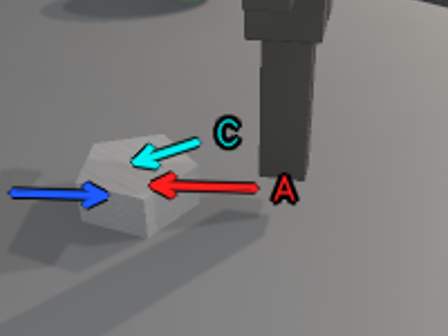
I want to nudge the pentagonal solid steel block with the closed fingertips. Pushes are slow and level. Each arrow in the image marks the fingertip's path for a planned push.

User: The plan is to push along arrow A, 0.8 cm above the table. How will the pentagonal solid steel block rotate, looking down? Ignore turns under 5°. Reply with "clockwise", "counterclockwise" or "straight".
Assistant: straight
